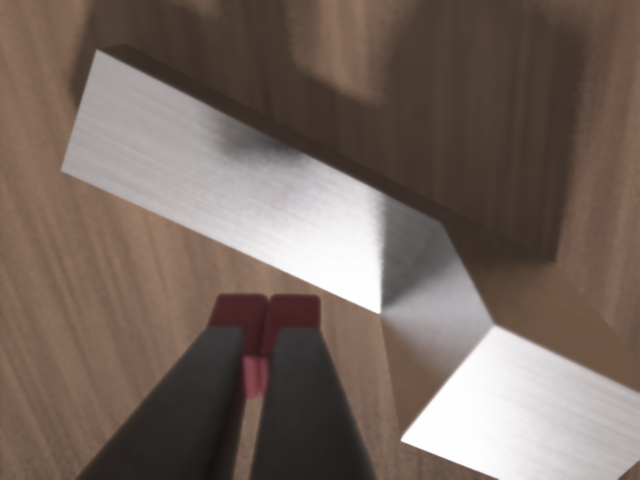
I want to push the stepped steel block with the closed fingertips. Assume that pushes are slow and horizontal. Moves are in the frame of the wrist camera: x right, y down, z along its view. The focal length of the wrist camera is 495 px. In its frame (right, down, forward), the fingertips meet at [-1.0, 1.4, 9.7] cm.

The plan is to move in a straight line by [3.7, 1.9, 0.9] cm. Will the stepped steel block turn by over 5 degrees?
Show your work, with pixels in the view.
The push goes from [269, 314] to [447, 395].
In the view, it goes mostly right.
The center of mass is at [408, 279]. Projected to the push's height, it's at [423, 331].
The push's line passes below the center of mass.
Pushing right, below the center of mass, turns it counterclockwise.
Answer: Yes.
